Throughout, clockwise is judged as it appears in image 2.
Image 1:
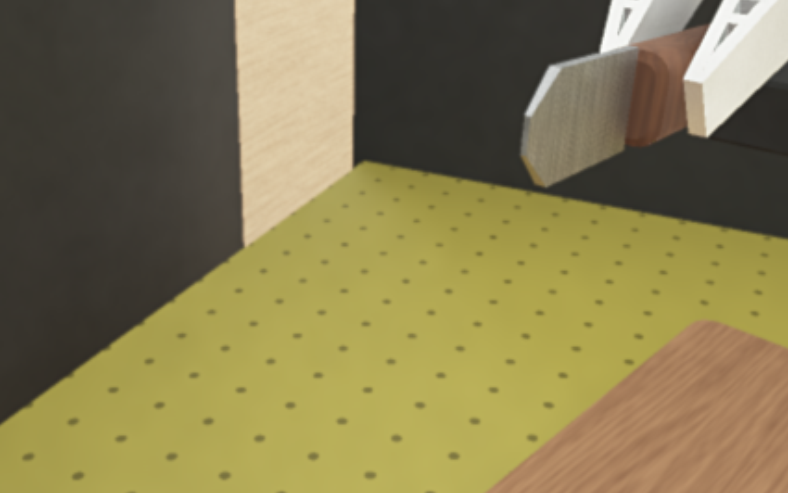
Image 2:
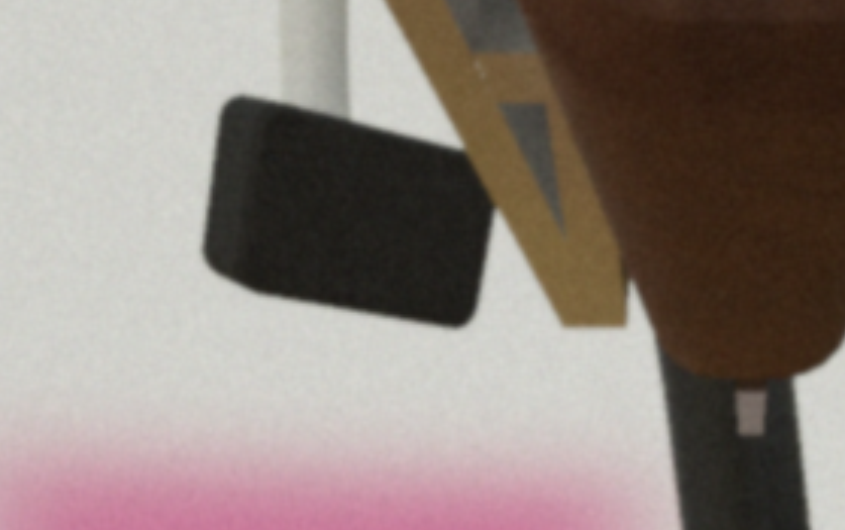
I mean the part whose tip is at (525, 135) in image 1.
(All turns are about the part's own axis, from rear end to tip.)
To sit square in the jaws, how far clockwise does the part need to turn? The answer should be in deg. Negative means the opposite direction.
0

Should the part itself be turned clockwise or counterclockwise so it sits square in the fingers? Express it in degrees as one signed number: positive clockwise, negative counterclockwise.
0
